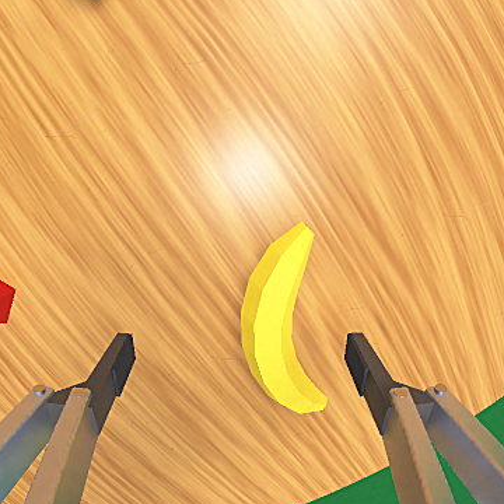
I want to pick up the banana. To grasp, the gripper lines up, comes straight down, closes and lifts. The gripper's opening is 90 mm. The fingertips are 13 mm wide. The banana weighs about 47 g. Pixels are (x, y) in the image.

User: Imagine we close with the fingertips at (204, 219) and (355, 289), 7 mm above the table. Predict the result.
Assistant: It's held firmly, and lifts cleanly.
